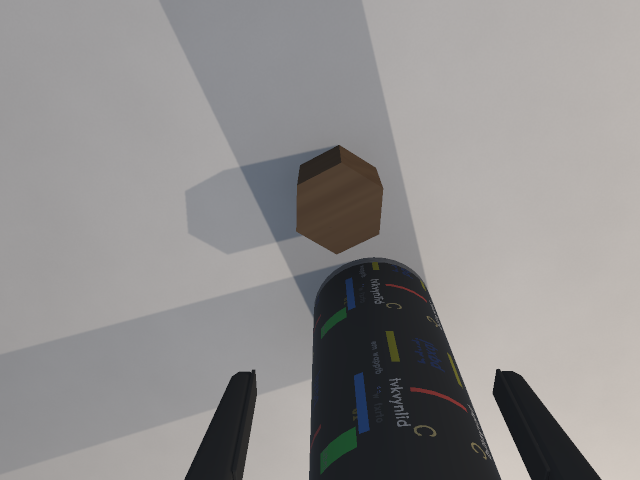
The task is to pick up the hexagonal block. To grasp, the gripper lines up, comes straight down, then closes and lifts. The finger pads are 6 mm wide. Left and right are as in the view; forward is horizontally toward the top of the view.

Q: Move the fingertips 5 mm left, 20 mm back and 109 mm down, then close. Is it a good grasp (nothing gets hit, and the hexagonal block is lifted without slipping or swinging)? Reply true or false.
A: false
